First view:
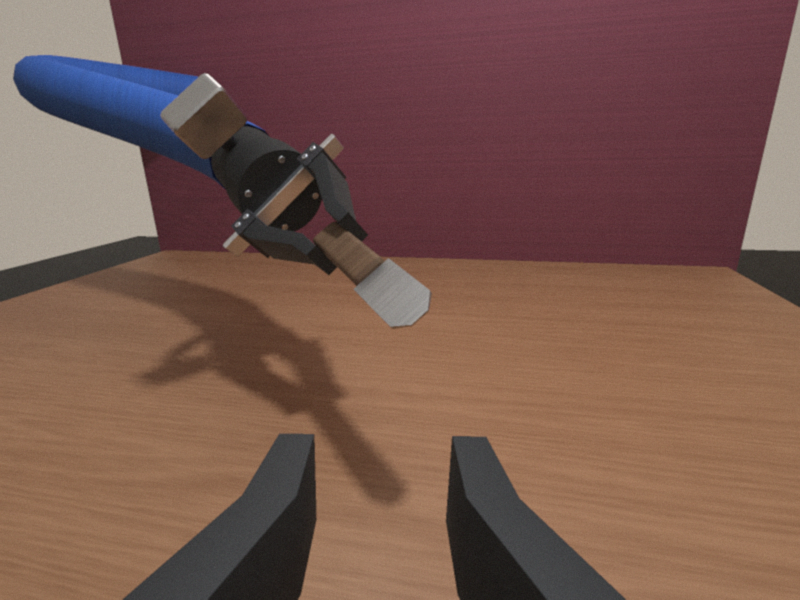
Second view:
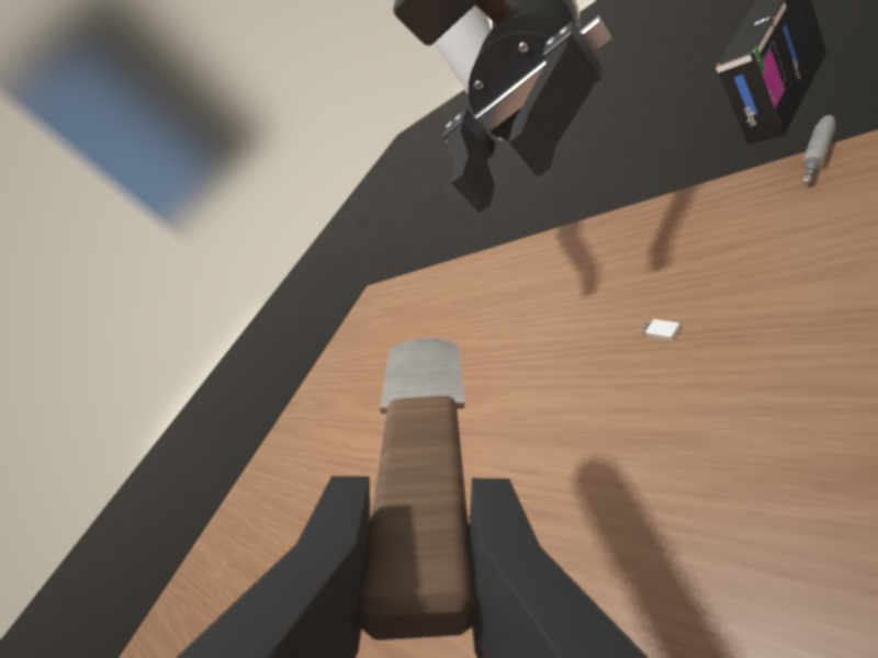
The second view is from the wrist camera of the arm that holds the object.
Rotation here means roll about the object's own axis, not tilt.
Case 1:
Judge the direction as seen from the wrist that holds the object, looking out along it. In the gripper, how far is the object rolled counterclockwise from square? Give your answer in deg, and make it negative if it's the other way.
6

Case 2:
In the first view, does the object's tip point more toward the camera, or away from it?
Toward

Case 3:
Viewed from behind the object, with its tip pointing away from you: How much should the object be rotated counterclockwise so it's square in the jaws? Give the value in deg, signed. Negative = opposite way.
-6

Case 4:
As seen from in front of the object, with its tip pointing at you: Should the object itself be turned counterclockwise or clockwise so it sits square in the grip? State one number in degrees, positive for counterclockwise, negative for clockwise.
6
